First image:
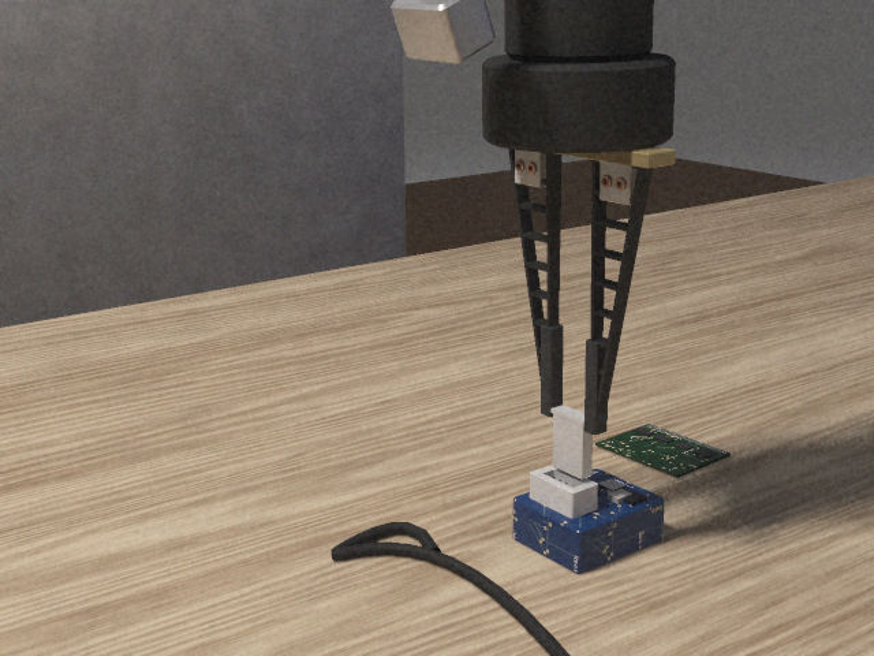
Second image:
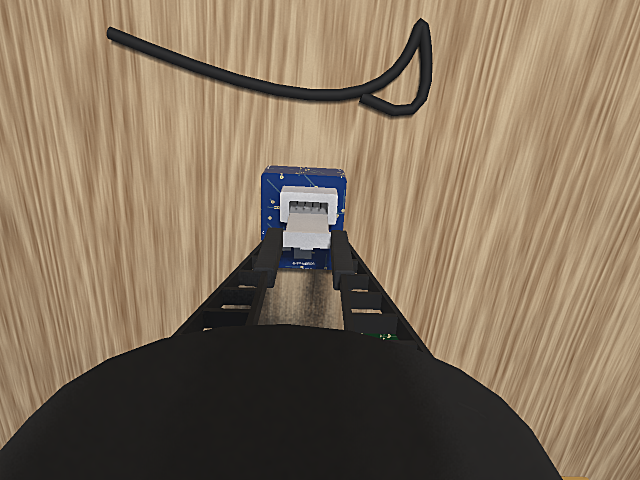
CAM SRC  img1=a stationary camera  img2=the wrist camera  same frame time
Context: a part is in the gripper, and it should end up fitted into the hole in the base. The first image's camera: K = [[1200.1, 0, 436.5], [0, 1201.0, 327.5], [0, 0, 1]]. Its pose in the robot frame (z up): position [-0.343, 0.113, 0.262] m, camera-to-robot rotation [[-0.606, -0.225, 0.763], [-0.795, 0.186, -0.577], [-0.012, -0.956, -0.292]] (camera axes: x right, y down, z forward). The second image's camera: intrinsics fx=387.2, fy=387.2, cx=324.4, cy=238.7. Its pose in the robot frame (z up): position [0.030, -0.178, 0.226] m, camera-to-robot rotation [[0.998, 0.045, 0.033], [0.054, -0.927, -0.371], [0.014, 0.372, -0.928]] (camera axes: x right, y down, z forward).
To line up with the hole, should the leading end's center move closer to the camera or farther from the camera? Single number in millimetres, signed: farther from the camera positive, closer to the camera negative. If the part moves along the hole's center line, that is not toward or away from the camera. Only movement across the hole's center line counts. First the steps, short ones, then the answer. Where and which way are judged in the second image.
The second image: leading end at (308, 219), hole at (308, 208)
The first image: leading end at (571, 471), hole at (563, 478)
Let g be the gap along the axis, d the offset away from the second image's camera, and s the offset to the right in the second image
s ≈ 0.4 mm
In the second image it looks 5.8 mm out along the axis: 0.3 g + 0.95 d = 5.8
In the first image it looks 3.4 mm out along the axis: 0.91 g + 0.27 d + 0.31 s = 3.4
Solving: g = 2.0 mm, d = 5.5 mm
Answer: -5.5

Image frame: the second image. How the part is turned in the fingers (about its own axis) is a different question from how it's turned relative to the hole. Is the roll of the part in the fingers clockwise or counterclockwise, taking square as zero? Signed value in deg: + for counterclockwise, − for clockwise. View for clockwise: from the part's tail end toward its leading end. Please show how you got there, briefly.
Across its leading end, its midline runs from (289, 218) to (327, 220)
Square in the fingers, that would run from (289, 218) to (327, 220)
So it's rolled about 0°
Answer: 0
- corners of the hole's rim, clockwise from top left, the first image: (542, 473), (554, 469), (584, 483), (573, 487)
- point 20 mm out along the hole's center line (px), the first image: (564, 437)
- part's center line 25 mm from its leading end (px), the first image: (573, 420)
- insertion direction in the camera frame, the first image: [0.01, 0.96, 0.29]
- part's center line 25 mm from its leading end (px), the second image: (307, 237)
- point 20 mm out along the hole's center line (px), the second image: (307, 221)
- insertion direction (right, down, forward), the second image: [-0.01, -0.37, 0.93]
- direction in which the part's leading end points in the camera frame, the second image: [-0.02, -0.37, 0.93]
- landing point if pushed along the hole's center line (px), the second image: (308, 218)
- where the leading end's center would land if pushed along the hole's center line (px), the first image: (571, 475)

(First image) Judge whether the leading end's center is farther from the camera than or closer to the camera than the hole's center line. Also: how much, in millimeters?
farther, 3.9 mm

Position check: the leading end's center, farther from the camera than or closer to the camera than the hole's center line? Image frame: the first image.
farther
